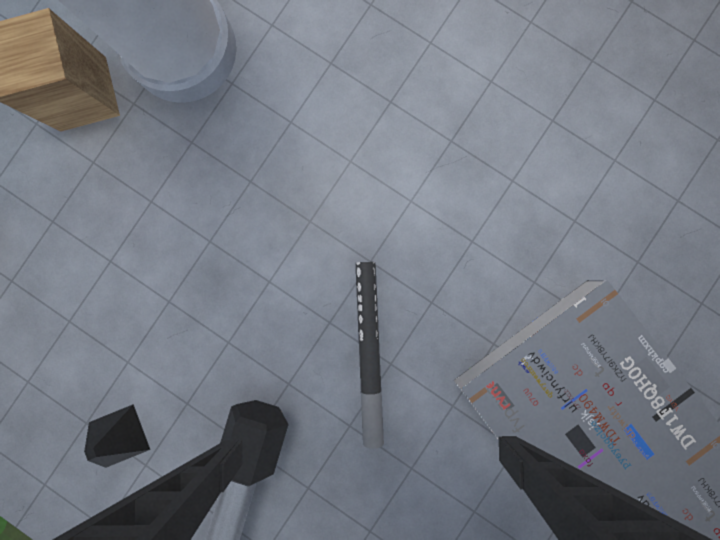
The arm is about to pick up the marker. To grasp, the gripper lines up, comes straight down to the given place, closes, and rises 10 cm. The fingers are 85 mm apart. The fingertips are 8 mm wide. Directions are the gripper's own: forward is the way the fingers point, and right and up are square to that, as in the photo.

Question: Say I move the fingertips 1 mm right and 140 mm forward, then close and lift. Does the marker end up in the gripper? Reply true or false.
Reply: false
